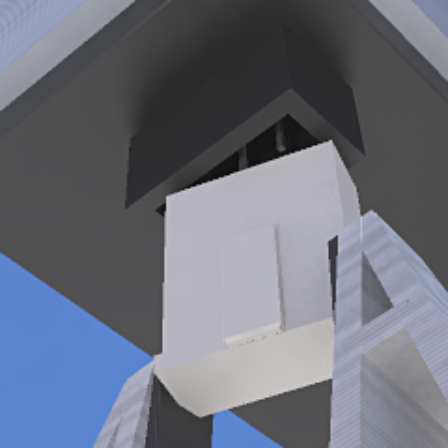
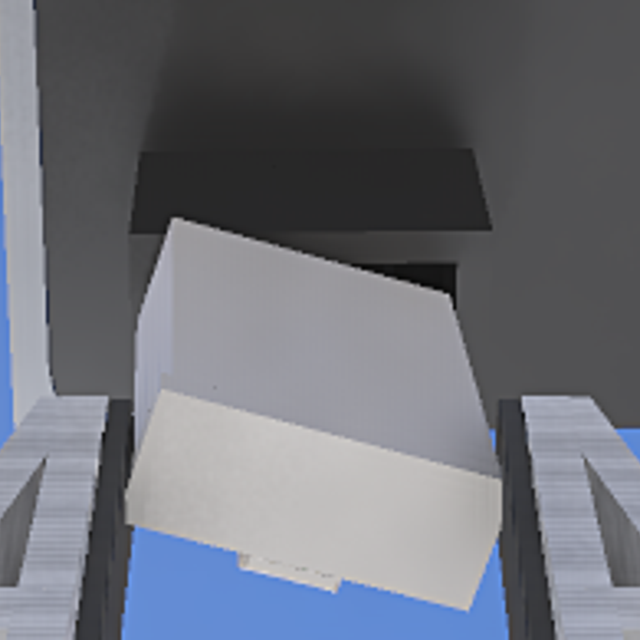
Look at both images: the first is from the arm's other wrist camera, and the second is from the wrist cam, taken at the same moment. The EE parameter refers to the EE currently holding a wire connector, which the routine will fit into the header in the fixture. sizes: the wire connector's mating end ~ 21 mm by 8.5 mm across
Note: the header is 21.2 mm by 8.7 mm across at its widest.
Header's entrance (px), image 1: (244,183)
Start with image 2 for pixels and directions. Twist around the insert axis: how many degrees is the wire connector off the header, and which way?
19°, clockwise
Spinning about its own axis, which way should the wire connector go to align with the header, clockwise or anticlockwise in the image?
It should go anticlockwise.
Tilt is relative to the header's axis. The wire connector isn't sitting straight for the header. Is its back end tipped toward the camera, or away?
Toward
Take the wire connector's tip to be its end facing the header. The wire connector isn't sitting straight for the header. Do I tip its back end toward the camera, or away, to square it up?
Away
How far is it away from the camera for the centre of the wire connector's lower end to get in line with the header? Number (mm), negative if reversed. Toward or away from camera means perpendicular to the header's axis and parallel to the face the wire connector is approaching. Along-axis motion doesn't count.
1.6
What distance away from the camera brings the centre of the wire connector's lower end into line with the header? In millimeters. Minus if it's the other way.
1.6
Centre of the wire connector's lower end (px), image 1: (261,190)
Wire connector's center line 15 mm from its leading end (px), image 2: (306,412)
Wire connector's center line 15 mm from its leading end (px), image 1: (268,286)
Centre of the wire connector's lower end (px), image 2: (293,306)
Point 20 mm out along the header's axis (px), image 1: (251,306)
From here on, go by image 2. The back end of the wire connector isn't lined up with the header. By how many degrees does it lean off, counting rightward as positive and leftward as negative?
+2°
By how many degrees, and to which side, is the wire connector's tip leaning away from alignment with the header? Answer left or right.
2 degrees, left
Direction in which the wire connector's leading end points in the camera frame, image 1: [-0.05, -0.61, 0.79]
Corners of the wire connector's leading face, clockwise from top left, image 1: (166,194), (331,138), (356,187), (195,239)
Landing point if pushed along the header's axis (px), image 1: (261,185)
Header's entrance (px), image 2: (311,318)
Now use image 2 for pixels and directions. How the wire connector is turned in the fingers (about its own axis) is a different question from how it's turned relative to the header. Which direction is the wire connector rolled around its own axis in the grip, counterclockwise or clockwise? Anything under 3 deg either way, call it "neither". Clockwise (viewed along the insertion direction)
Clockwise
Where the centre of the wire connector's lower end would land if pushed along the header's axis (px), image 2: (293,299)
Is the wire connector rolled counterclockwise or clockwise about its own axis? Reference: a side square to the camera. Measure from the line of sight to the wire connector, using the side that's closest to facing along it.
Clockwise
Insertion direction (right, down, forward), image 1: [-0.06, -0.57, 0.82]
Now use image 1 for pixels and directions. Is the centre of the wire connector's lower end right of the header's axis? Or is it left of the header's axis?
Right
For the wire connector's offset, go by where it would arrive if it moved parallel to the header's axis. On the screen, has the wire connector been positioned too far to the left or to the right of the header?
It has been positioned too far to the right.
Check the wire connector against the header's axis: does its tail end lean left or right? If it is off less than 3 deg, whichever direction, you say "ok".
ok
